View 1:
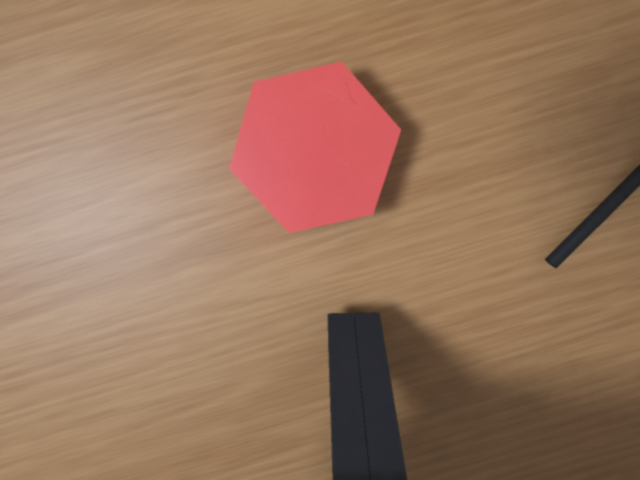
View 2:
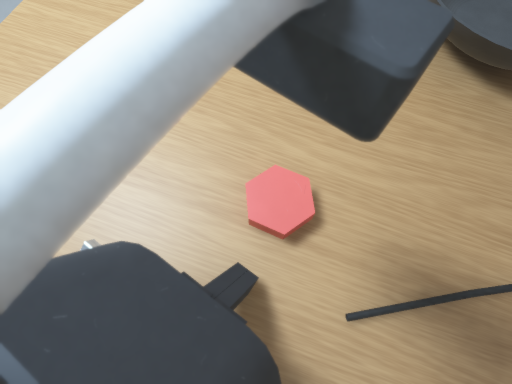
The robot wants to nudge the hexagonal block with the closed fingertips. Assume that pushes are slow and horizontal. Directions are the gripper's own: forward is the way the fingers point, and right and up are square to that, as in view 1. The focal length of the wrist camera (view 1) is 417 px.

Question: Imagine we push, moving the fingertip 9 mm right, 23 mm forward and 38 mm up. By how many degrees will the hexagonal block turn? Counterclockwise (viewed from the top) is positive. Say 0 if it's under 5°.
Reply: 19

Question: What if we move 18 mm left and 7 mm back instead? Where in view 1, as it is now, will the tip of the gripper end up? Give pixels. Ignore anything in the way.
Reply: (298, 342)
